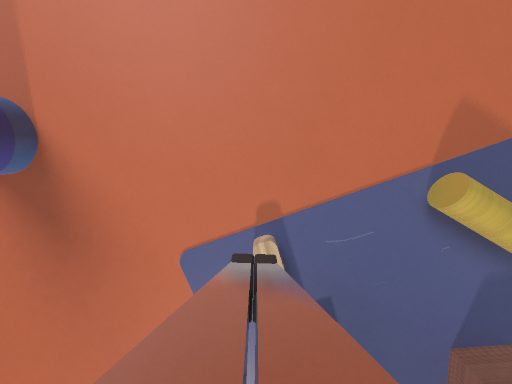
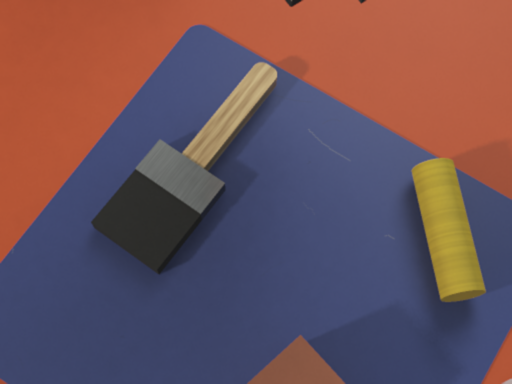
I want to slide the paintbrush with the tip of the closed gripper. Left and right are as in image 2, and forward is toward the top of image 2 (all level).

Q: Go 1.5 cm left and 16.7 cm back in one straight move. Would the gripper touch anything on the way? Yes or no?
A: No
